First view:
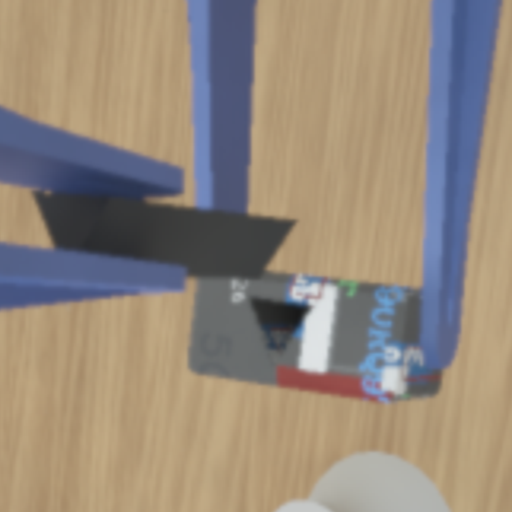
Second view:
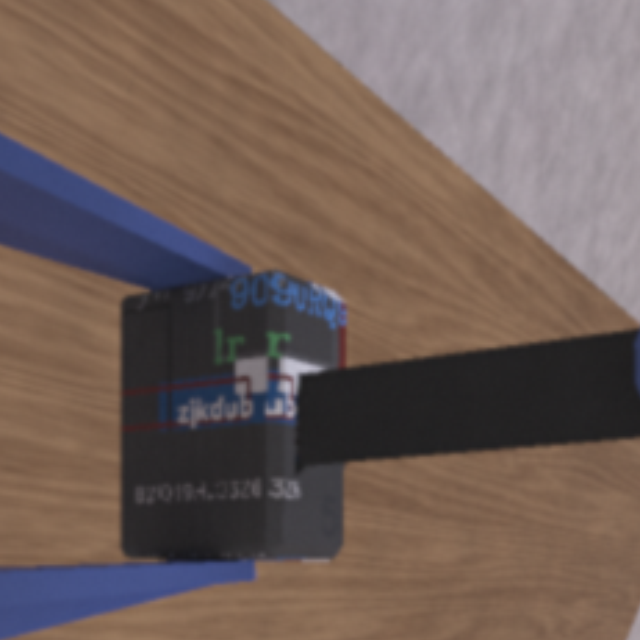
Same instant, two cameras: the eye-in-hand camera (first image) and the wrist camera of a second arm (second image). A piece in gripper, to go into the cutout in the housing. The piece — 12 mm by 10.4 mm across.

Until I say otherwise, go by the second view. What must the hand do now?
Swing the piece's tail end 2.0° towards the camera, pivoting on its tip. Move the piece 1.5 mm down in the image and 13.9 mm away from the camera. Then push it straight in.
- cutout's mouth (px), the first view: x=278, y=321
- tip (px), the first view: x=263, y=238
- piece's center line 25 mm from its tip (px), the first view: x=201, y=232
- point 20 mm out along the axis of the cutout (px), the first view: x=231, y=319
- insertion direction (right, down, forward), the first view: [0.46, -0.11, 0.88]
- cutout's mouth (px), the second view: x=310, y=434
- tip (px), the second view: x=312, y=423
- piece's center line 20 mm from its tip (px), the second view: x=449, y=408
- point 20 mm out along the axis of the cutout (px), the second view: x=431, y=424
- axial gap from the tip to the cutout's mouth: 9.3 mm
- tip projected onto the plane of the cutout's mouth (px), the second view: x=255, y=428
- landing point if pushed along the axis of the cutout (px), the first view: x=284, y=241
